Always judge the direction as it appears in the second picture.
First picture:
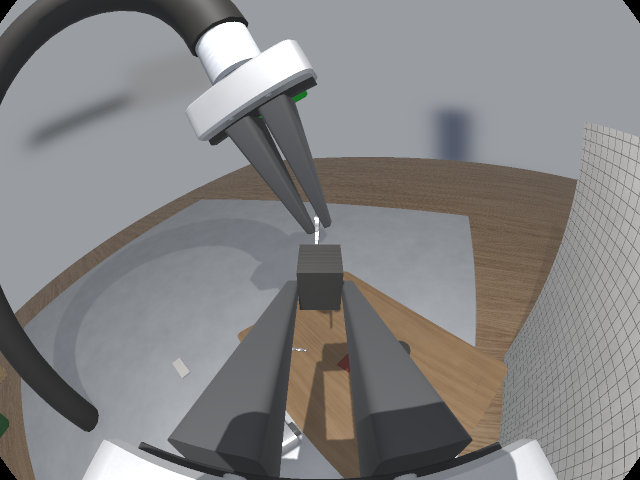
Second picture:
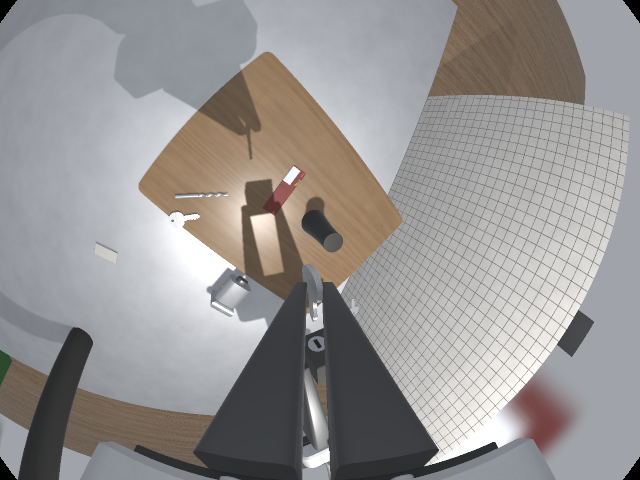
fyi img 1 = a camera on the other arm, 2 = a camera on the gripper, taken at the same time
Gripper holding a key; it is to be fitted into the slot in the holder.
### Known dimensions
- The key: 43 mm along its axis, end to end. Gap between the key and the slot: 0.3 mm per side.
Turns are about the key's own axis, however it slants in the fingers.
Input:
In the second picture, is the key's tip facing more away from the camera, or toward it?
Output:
Away
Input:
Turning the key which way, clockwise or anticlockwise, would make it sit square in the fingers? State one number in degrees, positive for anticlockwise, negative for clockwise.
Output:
-24.6
